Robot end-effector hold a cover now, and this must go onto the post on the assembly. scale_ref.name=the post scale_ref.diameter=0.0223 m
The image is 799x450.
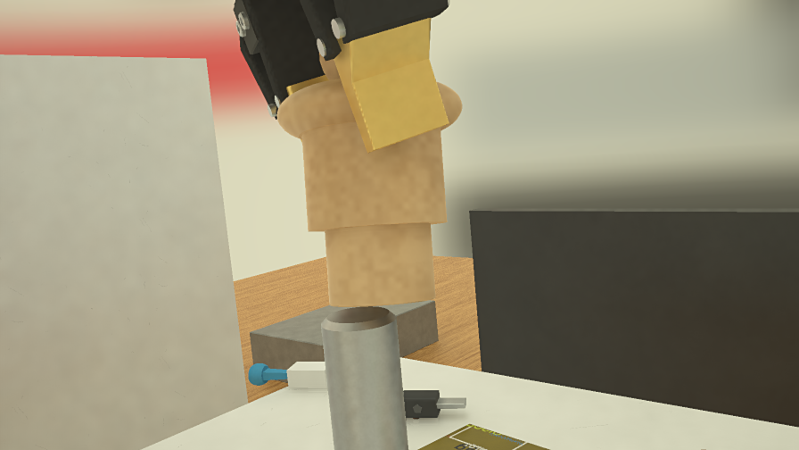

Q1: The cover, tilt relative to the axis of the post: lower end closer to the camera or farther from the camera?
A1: closer
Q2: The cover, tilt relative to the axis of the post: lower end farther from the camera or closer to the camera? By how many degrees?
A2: 9° closer
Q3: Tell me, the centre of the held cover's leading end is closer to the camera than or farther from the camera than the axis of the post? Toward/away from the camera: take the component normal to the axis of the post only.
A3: farther
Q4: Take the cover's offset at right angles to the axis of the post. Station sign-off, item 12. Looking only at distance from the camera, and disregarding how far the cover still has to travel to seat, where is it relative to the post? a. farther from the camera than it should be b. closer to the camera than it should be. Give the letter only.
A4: a
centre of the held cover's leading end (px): (382, 301)
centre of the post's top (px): (358, 314)
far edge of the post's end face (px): (357, 307)
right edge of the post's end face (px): (389, 311)
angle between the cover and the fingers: 17°
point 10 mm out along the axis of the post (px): (354, 281)
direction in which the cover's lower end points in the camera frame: [0.07, 1.00, -0.03]
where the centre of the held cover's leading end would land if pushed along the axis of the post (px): (383, 310)
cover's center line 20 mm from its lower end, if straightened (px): (376, 235)
